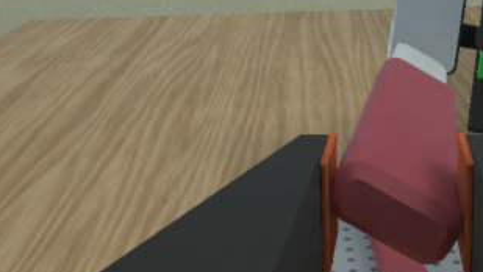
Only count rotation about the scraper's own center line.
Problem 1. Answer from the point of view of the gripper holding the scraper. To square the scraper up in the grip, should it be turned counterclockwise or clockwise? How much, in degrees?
Counterclockwise, 29.6°

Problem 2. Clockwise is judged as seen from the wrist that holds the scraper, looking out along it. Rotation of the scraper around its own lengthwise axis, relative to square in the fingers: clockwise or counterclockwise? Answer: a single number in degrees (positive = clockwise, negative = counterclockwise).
29.6

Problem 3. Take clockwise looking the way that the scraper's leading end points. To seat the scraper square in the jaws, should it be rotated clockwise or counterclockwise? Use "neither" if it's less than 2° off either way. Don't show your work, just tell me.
Counterclockwise

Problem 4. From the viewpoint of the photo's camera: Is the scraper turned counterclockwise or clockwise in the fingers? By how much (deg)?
Clockwise, 29.6°
